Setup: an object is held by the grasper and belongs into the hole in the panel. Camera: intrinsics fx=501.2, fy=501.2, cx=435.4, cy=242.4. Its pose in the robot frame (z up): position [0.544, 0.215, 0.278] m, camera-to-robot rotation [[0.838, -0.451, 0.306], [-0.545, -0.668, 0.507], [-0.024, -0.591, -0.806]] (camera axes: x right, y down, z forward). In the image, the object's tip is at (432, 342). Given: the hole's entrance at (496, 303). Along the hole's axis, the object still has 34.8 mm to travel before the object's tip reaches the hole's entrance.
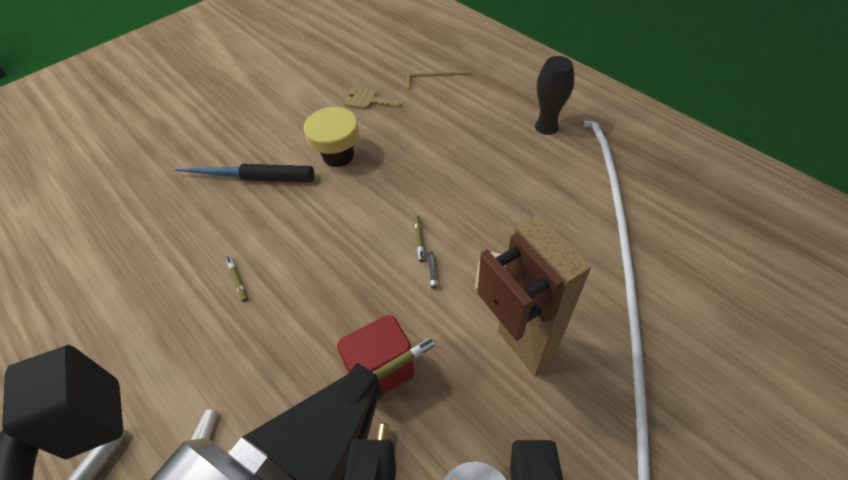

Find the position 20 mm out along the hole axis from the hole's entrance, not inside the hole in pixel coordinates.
(460, 325)

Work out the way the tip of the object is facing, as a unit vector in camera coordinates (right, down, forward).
[0.84, -0.45, 0.31]

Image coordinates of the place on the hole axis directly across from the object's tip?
(431, 343)

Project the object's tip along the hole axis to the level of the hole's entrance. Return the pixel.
(497, 302)

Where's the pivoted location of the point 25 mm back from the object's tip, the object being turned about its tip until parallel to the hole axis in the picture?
(381, 373)

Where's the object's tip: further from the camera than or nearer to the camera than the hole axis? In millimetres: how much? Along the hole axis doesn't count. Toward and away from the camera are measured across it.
Nearer, 1.8 mm

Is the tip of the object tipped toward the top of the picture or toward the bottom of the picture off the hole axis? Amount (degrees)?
0°

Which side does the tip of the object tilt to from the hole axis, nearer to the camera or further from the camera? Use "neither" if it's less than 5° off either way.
neither

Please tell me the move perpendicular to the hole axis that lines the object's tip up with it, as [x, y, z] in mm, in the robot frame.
[0.0, 0.4, -1.8]

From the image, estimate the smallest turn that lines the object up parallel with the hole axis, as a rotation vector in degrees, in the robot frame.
[0, 0, 0]
